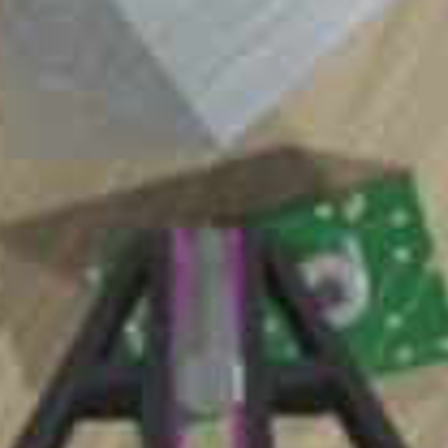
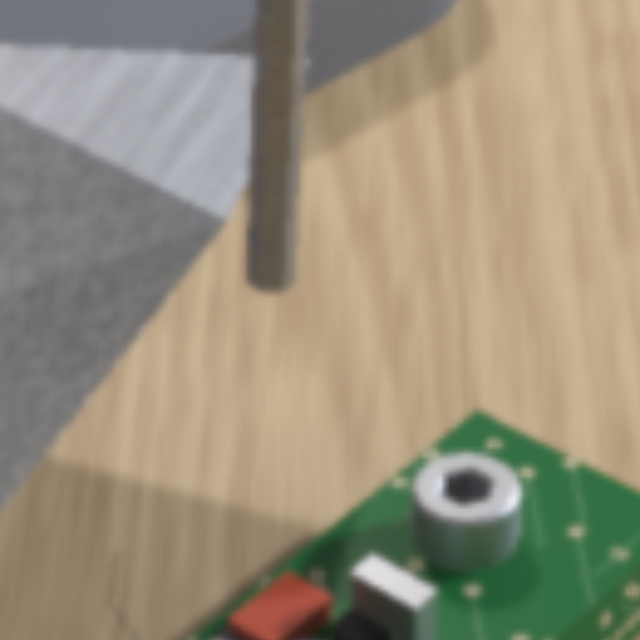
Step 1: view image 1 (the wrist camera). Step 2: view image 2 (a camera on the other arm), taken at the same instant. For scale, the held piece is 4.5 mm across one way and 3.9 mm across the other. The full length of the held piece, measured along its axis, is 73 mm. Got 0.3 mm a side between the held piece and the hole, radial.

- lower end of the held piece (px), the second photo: [270, 284]
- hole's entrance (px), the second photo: [465, 486]
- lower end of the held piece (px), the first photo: [205, 242]
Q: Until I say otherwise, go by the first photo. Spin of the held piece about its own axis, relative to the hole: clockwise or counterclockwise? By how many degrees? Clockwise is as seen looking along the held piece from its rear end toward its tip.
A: Unclear from this view: somewhere between 38 degrees clockwise and 7 degrees clockwise. I'd look again from closer, or from another side.
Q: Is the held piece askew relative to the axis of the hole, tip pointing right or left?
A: left
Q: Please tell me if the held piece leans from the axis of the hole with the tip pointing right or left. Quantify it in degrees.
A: left, 9 degrees
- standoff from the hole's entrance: 22 mm
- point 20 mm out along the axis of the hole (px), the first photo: [318, 337]
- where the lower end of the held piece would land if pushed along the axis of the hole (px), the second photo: [279, 471]
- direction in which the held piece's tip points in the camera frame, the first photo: [-0.04, 0.08, 1.00]
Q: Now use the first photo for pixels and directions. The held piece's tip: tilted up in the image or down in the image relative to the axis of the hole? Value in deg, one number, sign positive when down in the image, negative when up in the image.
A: +7
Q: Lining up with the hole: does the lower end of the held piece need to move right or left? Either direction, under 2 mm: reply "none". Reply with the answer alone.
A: right
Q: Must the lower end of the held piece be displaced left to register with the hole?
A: no
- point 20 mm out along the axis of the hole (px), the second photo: [468, 319]
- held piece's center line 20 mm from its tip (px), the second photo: [278, 76]
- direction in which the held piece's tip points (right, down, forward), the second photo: [-0.03, 0.83, 0.56]
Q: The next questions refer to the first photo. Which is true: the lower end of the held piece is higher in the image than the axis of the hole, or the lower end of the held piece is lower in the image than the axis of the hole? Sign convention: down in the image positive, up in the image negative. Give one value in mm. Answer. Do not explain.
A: -12
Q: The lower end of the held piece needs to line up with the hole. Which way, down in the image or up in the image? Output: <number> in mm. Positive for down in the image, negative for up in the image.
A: +12
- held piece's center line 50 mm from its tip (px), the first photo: [206, 313]
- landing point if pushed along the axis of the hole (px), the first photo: [231, 207]
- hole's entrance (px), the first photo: [327, 293]
